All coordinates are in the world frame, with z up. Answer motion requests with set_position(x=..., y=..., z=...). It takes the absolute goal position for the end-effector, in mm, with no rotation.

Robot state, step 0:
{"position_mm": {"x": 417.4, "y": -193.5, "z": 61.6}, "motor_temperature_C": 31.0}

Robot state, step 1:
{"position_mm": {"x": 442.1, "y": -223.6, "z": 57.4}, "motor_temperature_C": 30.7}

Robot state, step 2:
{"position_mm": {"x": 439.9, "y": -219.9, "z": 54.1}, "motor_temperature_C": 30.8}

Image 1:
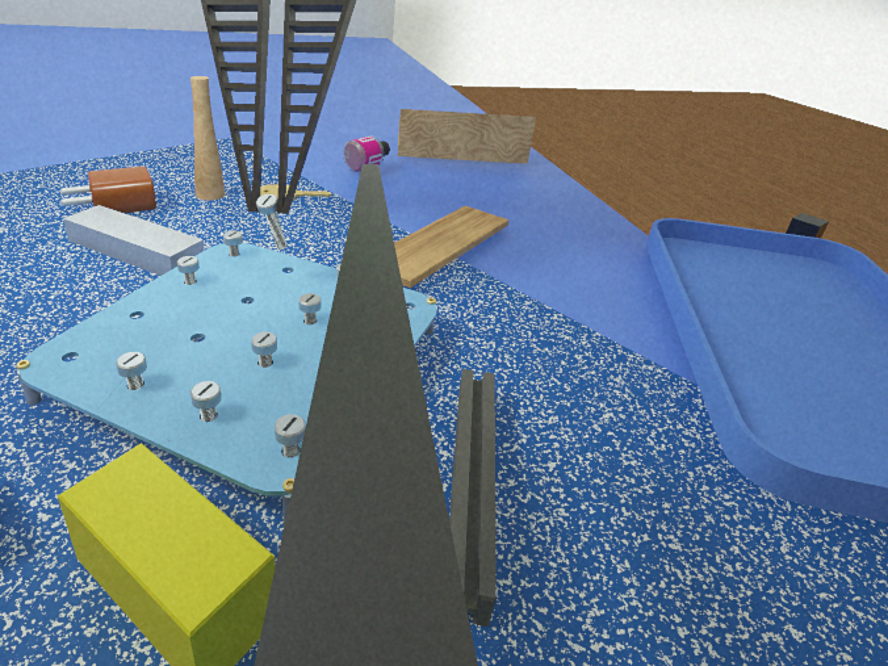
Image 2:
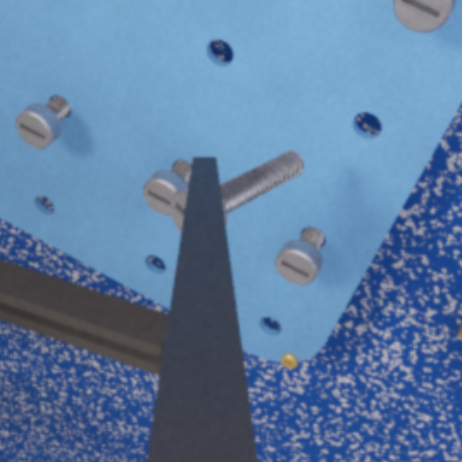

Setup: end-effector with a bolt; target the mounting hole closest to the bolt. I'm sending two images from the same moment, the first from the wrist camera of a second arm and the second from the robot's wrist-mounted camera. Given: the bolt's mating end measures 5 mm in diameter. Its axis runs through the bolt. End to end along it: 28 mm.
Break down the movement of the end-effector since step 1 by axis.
{"x": -2.2, "y": 3.7, "z": -3.3}
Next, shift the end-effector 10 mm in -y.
set_position(x=439.9, y=-229.9, z=54.1)
